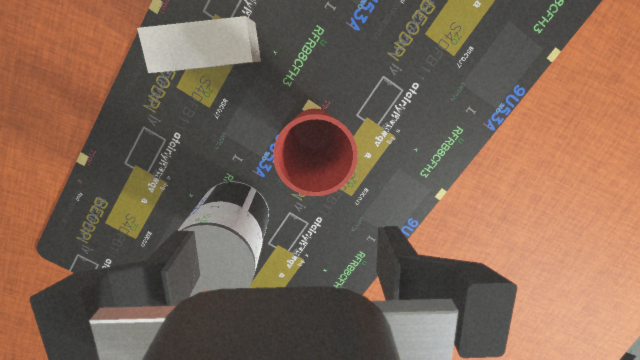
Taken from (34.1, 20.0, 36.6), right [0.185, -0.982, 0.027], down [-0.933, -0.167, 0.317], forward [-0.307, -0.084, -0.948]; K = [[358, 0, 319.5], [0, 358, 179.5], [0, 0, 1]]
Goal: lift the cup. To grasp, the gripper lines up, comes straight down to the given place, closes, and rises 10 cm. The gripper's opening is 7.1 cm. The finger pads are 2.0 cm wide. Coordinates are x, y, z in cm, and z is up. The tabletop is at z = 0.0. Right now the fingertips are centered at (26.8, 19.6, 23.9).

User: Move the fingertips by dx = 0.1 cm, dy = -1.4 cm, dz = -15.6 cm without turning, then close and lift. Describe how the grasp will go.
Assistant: It's held firmly, and lifts cleanly.
